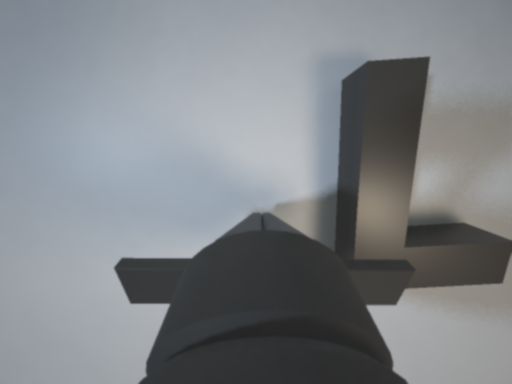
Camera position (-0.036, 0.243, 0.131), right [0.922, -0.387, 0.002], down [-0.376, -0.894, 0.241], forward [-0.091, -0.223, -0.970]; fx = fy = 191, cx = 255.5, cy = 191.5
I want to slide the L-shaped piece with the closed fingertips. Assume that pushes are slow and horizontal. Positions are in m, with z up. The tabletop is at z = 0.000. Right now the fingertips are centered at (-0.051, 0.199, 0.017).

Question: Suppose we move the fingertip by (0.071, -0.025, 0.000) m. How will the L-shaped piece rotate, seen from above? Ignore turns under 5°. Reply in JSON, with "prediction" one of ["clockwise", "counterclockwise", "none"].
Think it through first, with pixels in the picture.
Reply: The push goes from (261, 219) to (380, 213).
In the picture, it goes mostly right.
The center of mass is at (392, 210). Projected to the push's height, it's at (396, 211).
The push's line passes through the center of mass.
Pushing right, through the center of mass, slides it with almost no turn.
Answer: {"prediction": "none"}
